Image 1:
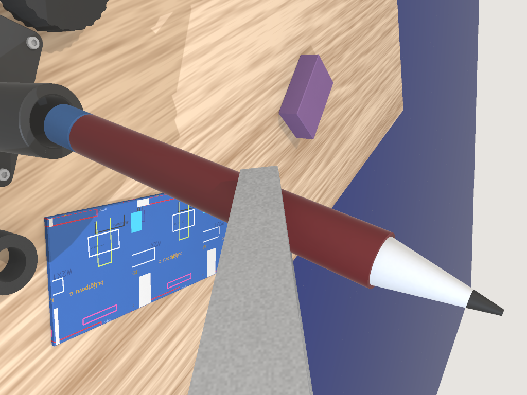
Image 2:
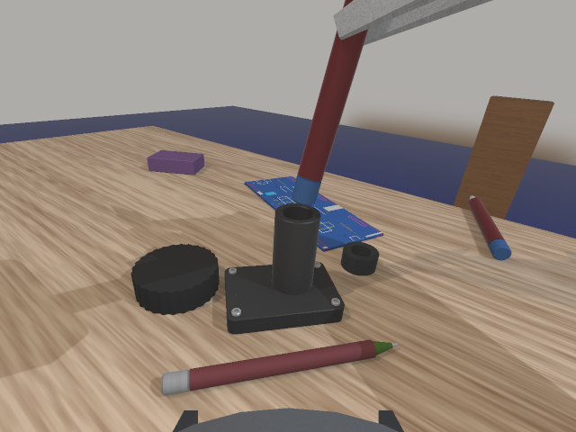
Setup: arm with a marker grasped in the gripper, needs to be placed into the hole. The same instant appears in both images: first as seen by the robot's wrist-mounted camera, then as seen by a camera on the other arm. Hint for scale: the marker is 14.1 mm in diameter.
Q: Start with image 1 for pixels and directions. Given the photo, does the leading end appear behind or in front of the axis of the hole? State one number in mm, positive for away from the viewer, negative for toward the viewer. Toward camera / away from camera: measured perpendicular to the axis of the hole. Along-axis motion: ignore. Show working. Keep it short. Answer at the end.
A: Image 1: leading end at [60, 123], hole at [54, 121]
Image 2: leading end at [302, 201], hole at [298, 212]
Let g be the gap along the axis, d the offset away from image 1's camera, and s the offset downward in image 1
s ≈ 0.4 mm
In image 1 it looks 1.9 mm out along the axis: 0.57 g + 0.82 d = 1.9
In image 2 it looks 6.5 mm out along the axis: 0.9 g + 0.38 d + 0.2 s = 6.5
Solving: g = 8.7 mm, d = -3.7 mm
So: -3.7
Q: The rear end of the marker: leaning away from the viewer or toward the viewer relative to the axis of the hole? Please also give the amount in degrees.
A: 0°
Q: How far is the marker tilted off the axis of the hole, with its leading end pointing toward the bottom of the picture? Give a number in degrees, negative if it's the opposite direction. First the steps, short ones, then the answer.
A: Leading end at [60, 123]
50 mm back along its center line: [162, 167]
If it were straight, that would be at [167, 132]
The difference has a component of 35.0 px toward the bottom of the picture
At about 3.37 px/mm, that's 35.0 / 3.37 = 10.4 mm
Its rear end leans asin(10.4 / 50) = 12° that way, so its leading end points toward the top of the picture
So: -12
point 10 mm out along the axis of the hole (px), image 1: [72, 123]
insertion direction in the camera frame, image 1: [-0.84, -0.13, 0.52]
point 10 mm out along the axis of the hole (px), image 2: [299, 197]
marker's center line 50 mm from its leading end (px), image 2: [328, 111]
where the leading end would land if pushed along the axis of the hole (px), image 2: [301, 215]
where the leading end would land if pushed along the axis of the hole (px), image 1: [45, 122]
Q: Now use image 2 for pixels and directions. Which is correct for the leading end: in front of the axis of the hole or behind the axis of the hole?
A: in front
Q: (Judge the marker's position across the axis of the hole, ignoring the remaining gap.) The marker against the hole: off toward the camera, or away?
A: toward the camera
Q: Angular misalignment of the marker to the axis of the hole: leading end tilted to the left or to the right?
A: left
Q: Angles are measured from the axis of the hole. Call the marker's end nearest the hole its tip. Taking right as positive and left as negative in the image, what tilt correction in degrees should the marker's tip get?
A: 10°
